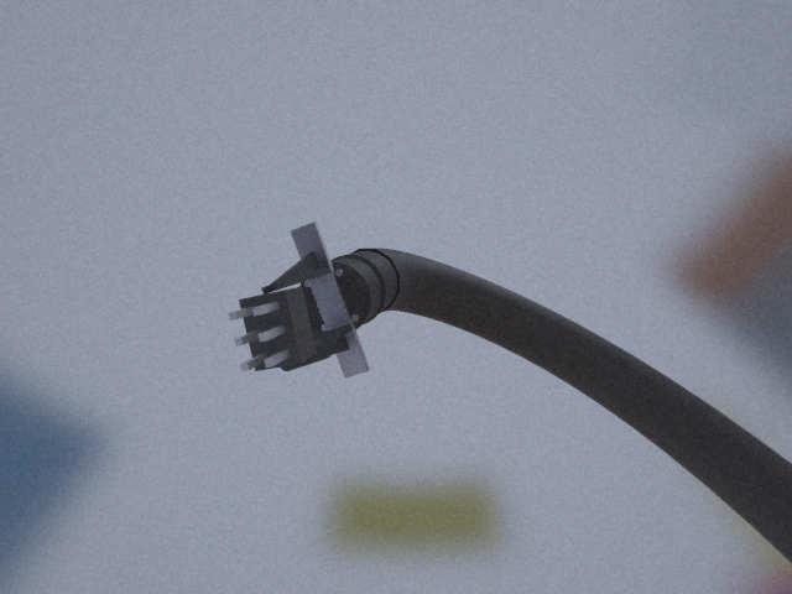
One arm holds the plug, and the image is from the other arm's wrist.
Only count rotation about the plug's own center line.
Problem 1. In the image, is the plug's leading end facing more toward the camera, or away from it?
toward
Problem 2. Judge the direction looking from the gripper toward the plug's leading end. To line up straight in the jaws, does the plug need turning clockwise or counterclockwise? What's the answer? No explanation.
clockwise
